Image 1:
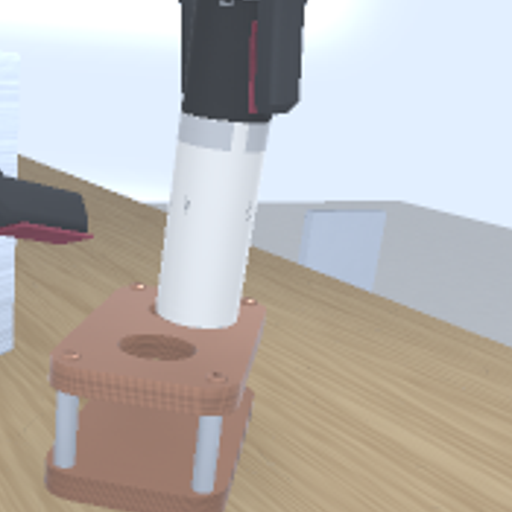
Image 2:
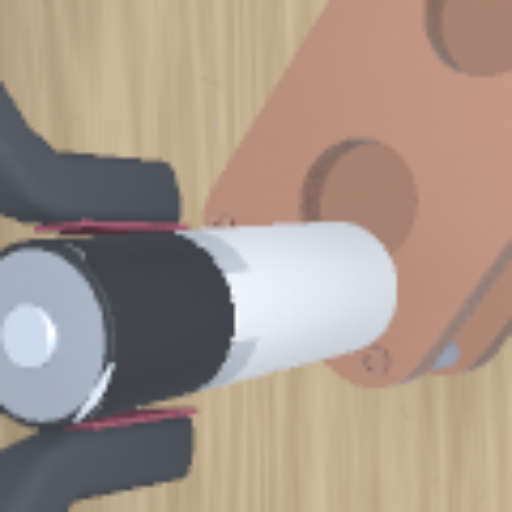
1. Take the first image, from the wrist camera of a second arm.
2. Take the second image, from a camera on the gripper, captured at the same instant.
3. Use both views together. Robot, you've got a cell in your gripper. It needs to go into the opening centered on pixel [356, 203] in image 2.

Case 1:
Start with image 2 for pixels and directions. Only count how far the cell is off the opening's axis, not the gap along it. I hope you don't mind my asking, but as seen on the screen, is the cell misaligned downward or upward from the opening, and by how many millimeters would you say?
Downward, 12.2 mm
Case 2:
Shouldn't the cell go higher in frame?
Yes
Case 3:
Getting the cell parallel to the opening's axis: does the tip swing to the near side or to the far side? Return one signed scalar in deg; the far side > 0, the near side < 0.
-1
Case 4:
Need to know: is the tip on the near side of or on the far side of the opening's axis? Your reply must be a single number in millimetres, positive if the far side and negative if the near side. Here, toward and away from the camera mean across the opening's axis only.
-3.4
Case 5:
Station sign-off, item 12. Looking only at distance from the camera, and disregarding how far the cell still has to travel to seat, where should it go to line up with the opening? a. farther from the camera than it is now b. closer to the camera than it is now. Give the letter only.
a
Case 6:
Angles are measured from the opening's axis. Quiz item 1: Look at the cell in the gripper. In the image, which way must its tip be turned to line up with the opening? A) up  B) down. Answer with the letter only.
B
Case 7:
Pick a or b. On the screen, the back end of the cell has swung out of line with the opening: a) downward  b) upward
a
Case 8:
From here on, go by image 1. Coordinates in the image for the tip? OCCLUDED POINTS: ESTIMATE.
[196, 315]
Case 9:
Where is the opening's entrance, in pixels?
[157, 346]
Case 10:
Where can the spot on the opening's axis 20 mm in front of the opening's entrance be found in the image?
[164, 265]
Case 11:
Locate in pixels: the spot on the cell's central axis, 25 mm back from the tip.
[212, 204]
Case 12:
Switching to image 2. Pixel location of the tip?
[338, 287]
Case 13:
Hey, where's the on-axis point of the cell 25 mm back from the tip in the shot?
[247, 301]
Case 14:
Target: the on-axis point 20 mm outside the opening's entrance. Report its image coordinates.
[291, 195]
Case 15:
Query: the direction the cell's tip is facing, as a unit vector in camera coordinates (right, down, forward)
[0.52, -0.08, 0.85]
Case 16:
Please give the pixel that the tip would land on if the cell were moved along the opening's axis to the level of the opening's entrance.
[373, 286]
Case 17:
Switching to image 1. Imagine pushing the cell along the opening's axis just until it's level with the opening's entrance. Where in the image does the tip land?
[190, 363]
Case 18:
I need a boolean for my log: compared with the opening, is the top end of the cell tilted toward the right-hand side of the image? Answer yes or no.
yes
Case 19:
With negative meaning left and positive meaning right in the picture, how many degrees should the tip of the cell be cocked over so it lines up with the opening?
2°
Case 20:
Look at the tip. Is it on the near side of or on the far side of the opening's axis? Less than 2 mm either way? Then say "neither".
near side
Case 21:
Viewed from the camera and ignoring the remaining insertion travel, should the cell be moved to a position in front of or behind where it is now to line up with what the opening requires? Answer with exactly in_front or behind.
behind
